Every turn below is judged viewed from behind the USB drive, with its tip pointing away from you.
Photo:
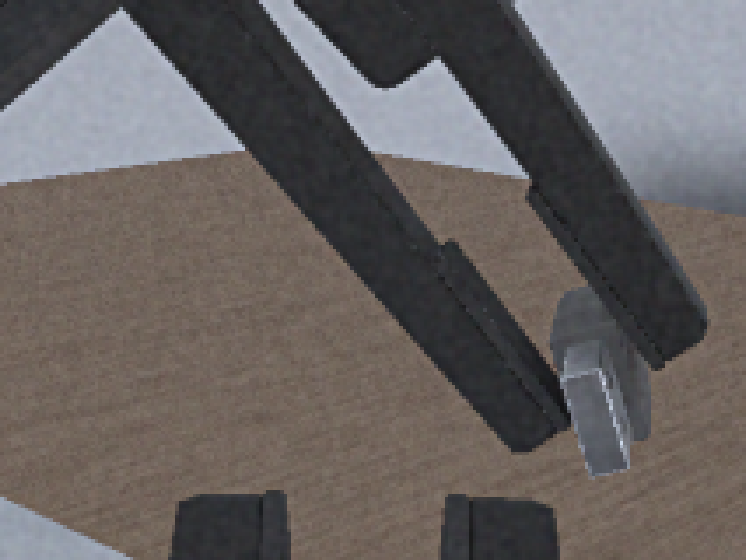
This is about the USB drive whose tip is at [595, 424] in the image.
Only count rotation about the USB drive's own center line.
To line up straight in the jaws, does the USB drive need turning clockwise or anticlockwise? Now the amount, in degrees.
clockwise, 20 degrees
